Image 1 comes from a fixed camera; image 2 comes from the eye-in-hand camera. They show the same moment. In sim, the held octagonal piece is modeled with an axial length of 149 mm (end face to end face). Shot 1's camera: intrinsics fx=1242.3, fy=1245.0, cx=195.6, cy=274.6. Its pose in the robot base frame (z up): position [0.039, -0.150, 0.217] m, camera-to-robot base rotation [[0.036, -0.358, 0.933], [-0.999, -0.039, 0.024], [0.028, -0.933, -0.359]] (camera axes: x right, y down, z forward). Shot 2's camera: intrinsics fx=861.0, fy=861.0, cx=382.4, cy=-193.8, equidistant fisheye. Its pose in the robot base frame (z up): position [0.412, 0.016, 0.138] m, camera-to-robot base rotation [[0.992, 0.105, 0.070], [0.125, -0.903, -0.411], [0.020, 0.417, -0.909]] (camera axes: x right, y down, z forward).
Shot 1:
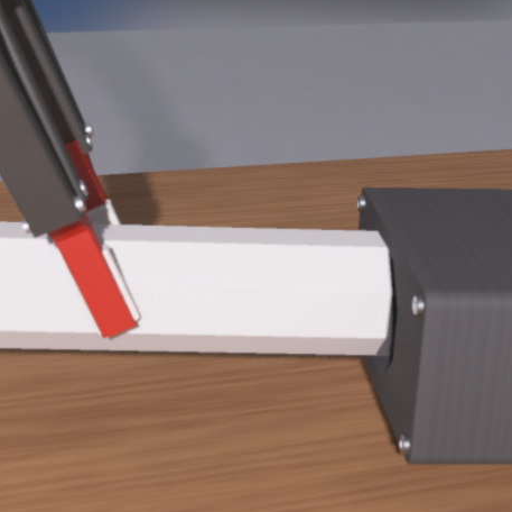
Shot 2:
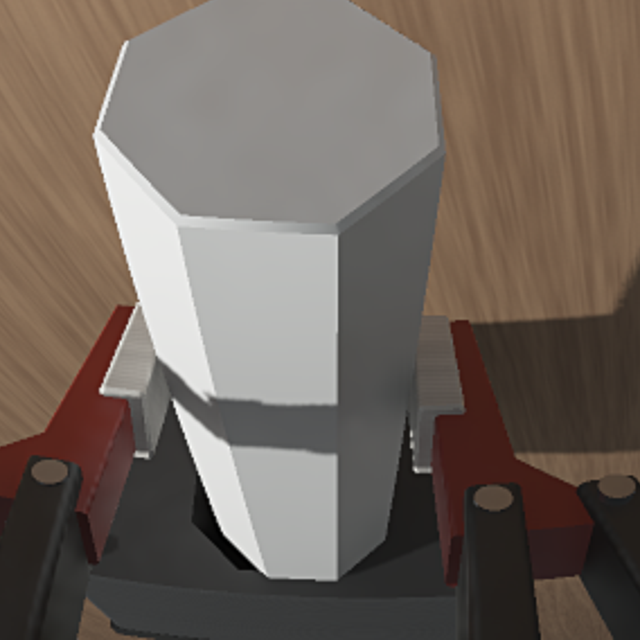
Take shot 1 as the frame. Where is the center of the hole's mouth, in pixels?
[382, 310]

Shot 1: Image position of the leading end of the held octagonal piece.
[378, 293]

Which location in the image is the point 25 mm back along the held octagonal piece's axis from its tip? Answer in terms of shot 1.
[303, 291]

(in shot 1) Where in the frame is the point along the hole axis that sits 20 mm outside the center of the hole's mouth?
[322, 309]

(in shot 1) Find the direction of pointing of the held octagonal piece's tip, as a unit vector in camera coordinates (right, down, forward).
[1.00, 0.02, 0.06]

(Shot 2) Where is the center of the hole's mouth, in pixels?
[278, 497]

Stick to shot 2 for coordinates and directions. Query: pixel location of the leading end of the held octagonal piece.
[304, 510]

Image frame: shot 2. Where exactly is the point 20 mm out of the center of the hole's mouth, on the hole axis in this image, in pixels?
[274, 470]

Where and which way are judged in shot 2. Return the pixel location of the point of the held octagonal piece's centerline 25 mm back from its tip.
[301, 478]

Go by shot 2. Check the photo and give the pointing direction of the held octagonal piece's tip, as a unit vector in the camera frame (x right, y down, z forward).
[-0.04, 0.90, 0.43]

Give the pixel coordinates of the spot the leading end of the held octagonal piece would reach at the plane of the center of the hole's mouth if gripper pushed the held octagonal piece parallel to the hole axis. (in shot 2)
[304, 511]

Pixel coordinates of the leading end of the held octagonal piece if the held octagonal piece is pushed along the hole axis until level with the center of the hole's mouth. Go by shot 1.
[380, 293]

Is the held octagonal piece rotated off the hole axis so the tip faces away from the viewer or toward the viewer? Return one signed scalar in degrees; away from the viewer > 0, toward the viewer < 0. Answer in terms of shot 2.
1

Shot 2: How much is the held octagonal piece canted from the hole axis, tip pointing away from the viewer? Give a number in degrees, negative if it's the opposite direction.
1

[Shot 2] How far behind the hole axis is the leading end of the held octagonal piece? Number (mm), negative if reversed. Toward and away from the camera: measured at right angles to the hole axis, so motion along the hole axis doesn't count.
-4.3

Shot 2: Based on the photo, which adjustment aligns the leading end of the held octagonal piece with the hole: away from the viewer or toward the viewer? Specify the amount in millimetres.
4.3 mm away

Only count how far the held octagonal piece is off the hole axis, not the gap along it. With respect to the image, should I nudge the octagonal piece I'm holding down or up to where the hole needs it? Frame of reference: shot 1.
down

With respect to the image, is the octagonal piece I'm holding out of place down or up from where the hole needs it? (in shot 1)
up

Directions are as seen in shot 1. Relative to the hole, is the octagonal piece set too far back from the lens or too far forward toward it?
Too far back from the lens, 4.5 mm.
